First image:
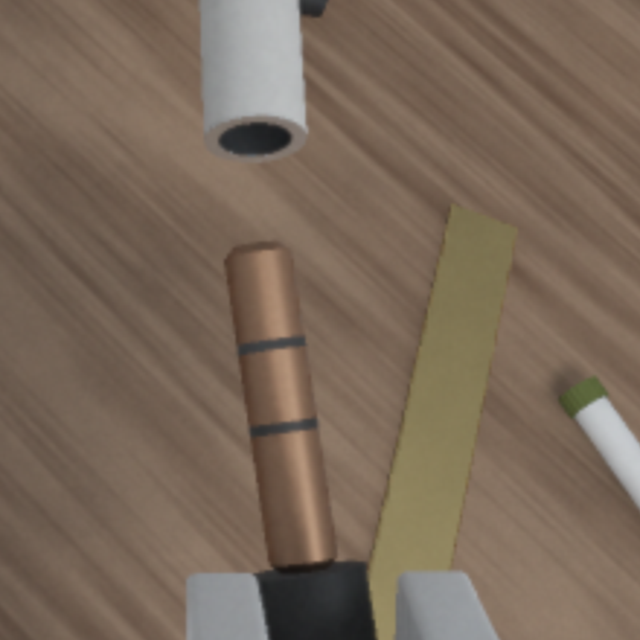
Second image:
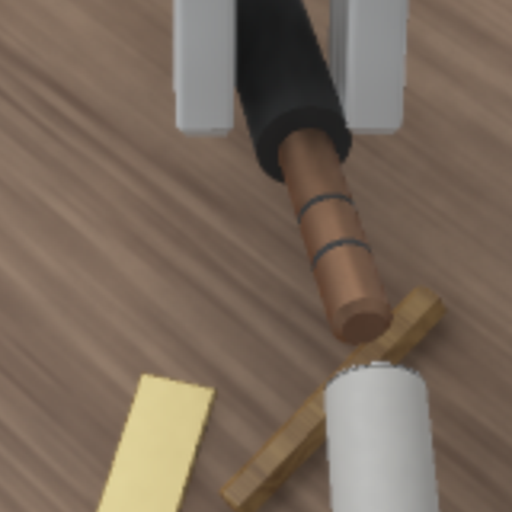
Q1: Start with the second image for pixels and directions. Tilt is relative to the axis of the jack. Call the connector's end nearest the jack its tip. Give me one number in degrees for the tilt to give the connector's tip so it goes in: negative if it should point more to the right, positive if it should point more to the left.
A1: +9.5°

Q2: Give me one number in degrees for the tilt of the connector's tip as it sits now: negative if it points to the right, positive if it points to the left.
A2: -9.5°

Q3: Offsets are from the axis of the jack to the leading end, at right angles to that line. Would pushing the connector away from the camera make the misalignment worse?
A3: Yes

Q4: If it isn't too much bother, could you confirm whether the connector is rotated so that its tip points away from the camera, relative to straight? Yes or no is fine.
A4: No
